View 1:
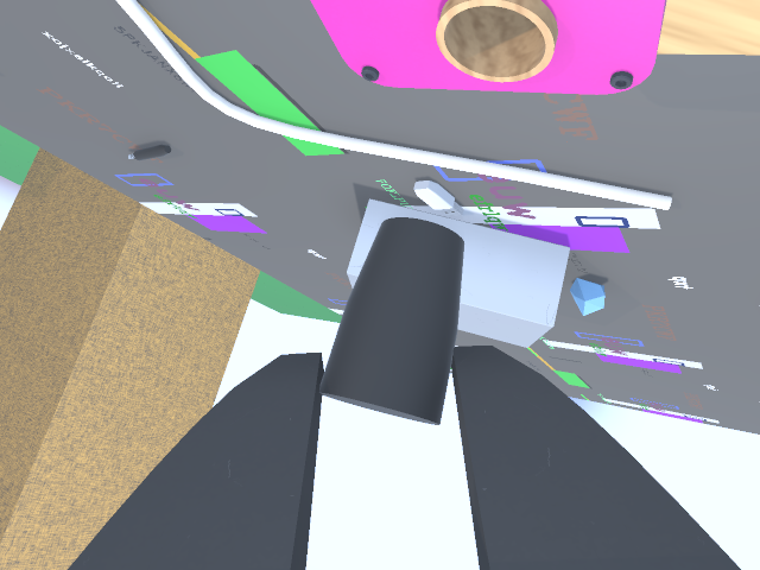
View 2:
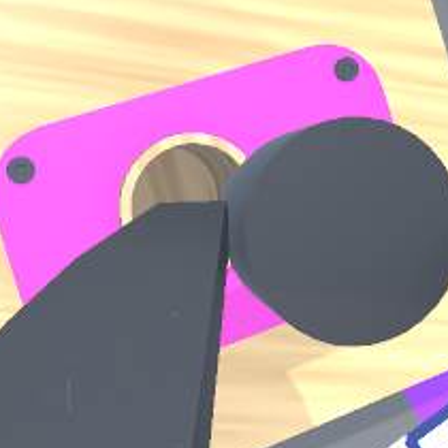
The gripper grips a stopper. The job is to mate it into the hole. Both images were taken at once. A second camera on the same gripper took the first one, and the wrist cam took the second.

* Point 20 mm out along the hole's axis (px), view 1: (468,136)
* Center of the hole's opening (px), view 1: (493,44)
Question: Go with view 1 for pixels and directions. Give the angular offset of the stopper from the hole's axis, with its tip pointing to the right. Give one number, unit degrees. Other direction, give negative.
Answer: -1
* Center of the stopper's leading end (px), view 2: (279,214)
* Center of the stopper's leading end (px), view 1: (422,235)
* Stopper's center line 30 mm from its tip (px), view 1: (378,407)
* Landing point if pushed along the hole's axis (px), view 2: (213,203)
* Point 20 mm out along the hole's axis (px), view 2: (218,210)
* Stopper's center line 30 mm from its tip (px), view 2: (357,230)
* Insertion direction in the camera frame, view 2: [-0.30, 0.08, 0.95]
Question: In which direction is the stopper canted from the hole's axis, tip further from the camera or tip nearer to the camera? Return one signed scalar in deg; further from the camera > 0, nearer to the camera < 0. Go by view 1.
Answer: 0
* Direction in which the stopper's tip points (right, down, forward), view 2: [-0.28, 0.08, 0.96]
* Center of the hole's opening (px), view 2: (193,205)
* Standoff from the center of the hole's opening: 41 mm
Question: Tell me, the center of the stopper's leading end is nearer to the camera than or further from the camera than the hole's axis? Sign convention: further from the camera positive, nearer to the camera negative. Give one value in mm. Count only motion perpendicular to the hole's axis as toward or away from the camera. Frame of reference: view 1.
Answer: 0
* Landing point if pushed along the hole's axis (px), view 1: (476,41)
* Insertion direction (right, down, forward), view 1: [0.27, -0.93, 0.24]
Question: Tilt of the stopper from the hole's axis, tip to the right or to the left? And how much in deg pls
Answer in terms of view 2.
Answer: Right, 1°
